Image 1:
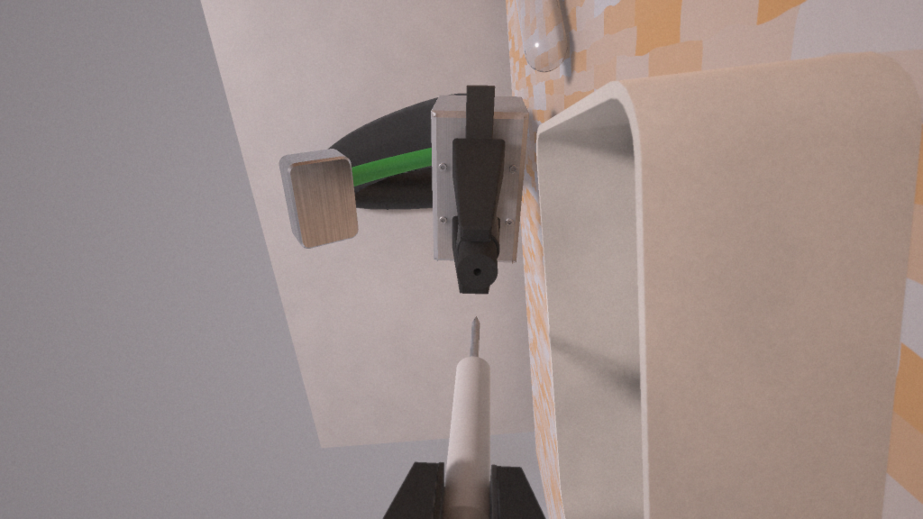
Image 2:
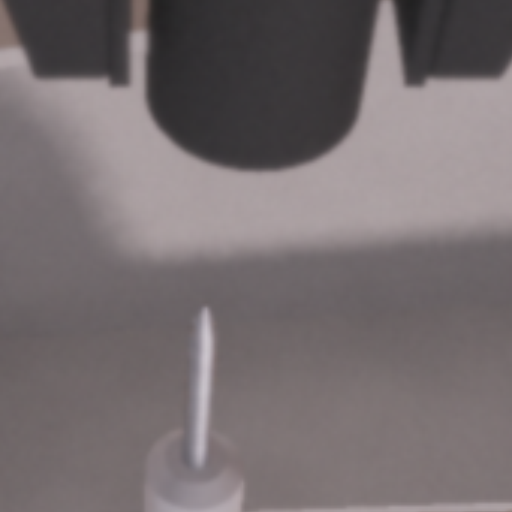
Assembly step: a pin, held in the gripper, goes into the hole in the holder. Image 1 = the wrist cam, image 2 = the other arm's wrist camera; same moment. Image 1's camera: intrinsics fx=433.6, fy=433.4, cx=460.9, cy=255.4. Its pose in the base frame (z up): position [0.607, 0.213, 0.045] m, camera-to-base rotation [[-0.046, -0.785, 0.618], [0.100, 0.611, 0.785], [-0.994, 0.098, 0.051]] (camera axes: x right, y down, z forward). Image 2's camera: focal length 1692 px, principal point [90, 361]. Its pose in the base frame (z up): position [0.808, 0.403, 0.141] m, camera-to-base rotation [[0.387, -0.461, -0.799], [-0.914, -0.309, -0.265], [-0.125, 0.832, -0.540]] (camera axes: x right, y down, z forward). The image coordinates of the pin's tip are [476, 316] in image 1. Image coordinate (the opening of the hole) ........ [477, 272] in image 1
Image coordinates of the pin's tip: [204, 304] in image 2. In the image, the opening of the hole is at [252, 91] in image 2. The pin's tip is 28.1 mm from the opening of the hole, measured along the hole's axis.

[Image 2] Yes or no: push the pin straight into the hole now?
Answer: No. Shift the pin 2.3 mm to the right. Then slide it straight in.
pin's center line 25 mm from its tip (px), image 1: [473, 363]
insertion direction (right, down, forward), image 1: [0.04, -0.48, 0.87]
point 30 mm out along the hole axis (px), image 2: [228, 317]
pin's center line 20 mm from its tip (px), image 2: [197, 425]
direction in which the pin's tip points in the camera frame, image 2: [-0.02, -0.60, -0.80]
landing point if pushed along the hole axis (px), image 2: [224, 91]
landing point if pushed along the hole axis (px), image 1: [477, 276]
